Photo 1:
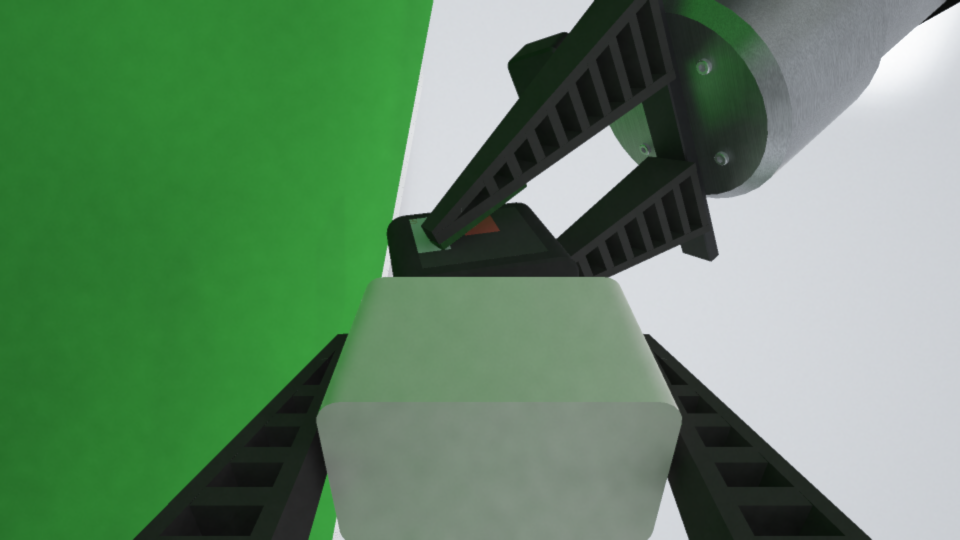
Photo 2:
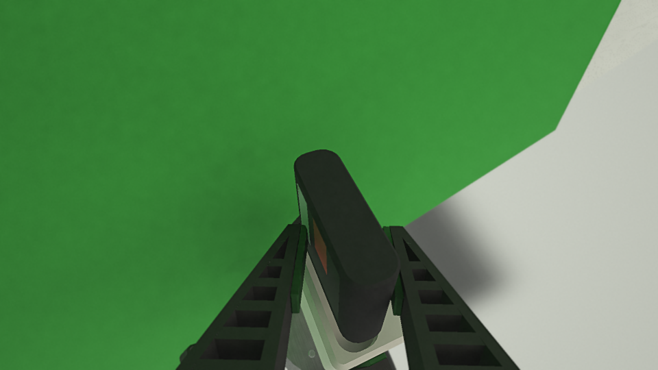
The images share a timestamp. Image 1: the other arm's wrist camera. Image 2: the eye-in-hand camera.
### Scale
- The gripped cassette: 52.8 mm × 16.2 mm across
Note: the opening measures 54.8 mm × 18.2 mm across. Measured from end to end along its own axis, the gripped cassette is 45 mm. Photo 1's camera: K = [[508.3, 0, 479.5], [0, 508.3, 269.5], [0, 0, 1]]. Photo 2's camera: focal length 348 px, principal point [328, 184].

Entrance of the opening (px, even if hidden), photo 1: [494, 320]
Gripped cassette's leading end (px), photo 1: [491, 293]
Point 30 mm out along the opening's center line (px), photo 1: [492, 265]
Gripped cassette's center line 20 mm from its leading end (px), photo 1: [476, 260]
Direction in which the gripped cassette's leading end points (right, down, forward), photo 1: [0.22, 0.47, -0.85]
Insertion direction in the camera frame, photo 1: [0.00, 0.48, -0.88]
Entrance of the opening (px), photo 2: [336, 283]
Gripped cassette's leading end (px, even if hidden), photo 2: [338, 275]
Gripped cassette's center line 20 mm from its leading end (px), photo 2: [339, 249]
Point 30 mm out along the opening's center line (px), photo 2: [345, 263]
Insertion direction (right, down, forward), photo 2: [-0.08, 0.48, 0.87]
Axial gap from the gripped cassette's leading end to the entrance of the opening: 12.8 mm
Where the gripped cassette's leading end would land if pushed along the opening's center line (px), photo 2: [335, 283]
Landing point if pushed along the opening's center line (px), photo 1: [492, 318]
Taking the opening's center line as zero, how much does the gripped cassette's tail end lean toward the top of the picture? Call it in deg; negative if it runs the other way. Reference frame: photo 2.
12
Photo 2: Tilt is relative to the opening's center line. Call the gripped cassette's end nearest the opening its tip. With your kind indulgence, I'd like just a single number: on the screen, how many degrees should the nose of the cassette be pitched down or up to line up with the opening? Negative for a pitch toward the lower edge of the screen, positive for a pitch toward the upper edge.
+12°
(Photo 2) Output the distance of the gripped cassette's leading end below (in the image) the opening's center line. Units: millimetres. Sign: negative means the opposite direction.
-0.2
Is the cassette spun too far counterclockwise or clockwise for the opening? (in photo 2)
Clockwise
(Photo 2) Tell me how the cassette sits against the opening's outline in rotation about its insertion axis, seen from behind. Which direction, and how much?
Clockwise, 2 degrees
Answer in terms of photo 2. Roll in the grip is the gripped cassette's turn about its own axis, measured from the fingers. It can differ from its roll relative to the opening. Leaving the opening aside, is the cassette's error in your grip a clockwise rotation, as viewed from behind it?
No
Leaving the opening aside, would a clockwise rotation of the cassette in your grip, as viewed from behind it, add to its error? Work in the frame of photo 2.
No
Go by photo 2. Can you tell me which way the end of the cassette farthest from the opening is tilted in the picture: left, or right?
Left
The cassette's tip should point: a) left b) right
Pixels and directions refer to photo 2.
a
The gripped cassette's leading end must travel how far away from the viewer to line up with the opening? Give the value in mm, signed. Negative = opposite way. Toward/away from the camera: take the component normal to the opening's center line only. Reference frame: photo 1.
0.4
